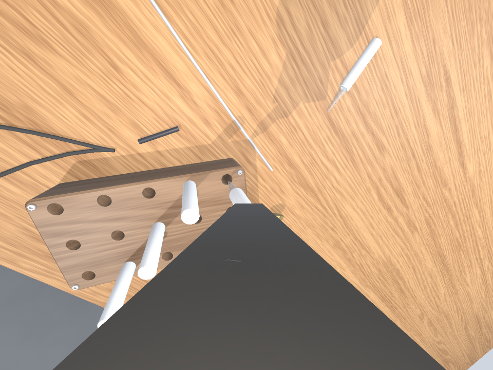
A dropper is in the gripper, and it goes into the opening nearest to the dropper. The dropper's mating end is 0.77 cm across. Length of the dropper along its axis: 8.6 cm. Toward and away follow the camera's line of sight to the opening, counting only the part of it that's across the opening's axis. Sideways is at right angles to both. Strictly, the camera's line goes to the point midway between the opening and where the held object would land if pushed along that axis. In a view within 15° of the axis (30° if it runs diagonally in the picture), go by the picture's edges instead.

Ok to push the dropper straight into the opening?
Yes. It's lined up and straight, so guide it straight in.
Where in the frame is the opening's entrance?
x=226, y=179
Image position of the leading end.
x=228, y=181
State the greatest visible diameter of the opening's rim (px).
11
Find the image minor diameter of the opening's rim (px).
10
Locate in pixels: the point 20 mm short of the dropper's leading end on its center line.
x=233, y=190
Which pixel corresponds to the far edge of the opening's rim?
x=229, y=183
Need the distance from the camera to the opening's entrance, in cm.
17.9 cm
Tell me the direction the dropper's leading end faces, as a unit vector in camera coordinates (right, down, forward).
[-0.27, -0.33, 0.90]
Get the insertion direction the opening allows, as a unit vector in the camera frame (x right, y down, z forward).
[-0.27, -0.33, 0.90]
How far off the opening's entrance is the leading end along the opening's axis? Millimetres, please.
Unclear from this far: about 0 to 16 mm. A closer look would help.
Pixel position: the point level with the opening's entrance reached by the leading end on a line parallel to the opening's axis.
x=227, y=179
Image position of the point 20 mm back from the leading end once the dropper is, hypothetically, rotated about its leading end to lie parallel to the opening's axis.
x=233, y=190
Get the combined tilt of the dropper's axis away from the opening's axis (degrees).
0
